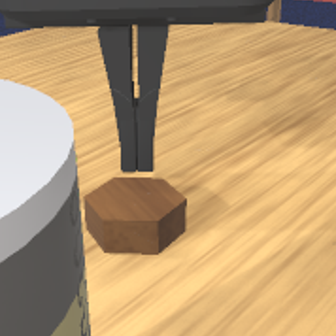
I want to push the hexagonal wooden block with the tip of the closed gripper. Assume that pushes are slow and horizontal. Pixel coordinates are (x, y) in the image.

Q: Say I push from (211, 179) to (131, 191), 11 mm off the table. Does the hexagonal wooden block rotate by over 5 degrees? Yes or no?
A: Yes
